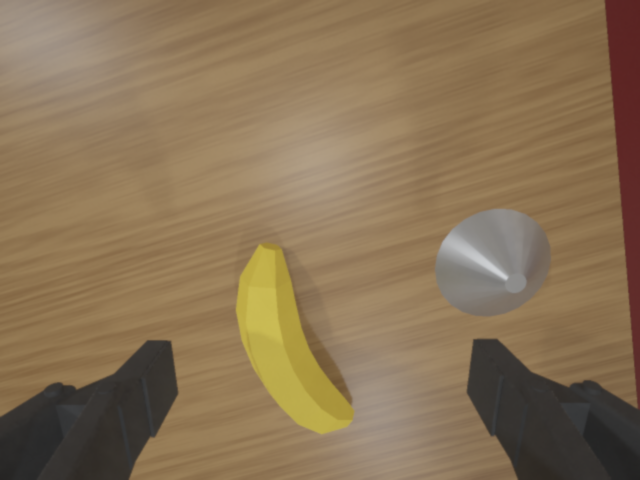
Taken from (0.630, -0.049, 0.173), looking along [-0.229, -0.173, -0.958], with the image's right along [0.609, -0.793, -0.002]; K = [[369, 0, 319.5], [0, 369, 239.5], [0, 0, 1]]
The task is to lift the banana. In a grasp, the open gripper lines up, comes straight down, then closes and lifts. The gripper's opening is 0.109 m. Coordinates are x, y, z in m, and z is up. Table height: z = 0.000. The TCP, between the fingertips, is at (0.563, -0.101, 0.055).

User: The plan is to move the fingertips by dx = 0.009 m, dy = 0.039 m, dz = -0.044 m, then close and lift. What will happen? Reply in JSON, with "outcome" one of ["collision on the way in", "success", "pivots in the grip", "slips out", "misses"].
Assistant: {"outcome": "slips out"}

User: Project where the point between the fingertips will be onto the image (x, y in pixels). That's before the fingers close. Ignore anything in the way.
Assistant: (267, 249)

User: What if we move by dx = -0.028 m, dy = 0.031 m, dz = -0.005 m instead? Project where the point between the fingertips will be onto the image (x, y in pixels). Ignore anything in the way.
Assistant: (215, 365)

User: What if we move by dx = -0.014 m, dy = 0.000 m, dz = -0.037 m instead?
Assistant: (303, 338)
